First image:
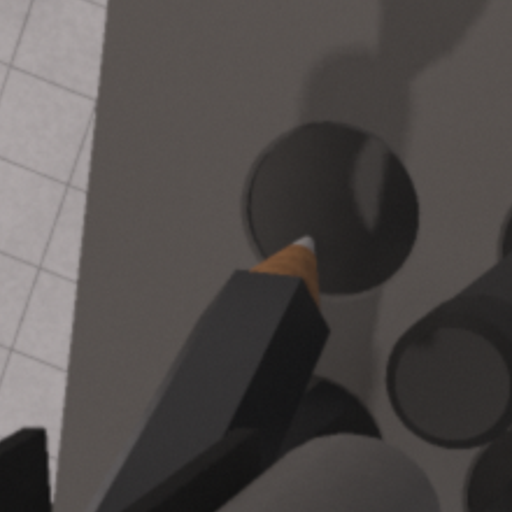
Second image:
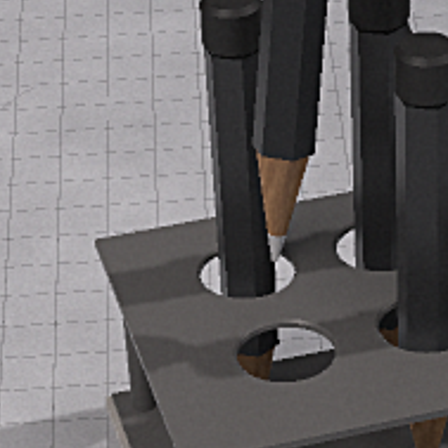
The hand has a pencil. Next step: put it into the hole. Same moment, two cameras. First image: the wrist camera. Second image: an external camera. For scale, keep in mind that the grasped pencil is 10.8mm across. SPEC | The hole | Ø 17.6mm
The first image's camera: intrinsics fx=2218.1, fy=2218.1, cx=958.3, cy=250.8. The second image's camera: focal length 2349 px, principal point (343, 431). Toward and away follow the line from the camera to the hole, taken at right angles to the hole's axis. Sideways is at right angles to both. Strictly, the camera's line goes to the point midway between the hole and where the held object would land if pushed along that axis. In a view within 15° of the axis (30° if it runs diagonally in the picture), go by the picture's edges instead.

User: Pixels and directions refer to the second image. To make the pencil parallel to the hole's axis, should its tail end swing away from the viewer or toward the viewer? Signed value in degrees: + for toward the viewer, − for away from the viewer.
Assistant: 11
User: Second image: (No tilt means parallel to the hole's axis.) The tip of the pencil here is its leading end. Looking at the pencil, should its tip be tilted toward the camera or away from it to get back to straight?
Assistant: away
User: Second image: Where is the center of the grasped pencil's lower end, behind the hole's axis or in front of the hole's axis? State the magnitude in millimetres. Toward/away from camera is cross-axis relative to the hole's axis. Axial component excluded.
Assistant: 3 mm behind
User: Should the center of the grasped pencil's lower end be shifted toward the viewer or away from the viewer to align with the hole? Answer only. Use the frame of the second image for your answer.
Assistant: toward
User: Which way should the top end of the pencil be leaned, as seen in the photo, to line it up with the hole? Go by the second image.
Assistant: Left
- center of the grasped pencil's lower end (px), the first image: (307, 242)
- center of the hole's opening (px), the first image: (331, 212)
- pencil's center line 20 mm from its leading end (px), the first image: (267, 321)
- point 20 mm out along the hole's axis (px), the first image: (268, 245)
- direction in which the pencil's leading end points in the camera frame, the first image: [-0.10, -0.34, 0.93]
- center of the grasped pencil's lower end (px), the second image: (275, 260)
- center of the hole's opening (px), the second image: (286, 350)
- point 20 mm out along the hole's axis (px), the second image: (281, 257)
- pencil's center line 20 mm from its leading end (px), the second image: (283, 152)
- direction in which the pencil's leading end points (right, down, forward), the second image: [-0.08, 0.88, 0.47]
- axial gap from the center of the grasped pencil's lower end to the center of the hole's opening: 18 mm
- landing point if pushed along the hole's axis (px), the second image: (279, 341)
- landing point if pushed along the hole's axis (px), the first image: (361, 213)
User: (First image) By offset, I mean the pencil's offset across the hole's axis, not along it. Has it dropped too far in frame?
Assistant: Yes
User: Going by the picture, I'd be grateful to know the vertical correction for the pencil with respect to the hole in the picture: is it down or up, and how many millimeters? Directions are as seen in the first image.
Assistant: Up, 1 mm
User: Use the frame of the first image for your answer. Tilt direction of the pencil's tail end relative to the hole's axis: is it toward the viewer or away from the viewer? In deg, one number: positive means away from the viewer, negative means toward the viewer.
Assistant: -1
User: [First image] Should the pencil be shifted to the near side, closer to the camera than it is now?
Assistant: No
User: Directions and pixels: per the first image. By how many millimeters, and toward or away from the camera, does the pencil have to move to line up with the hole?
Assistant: 3 mm away from the camera.
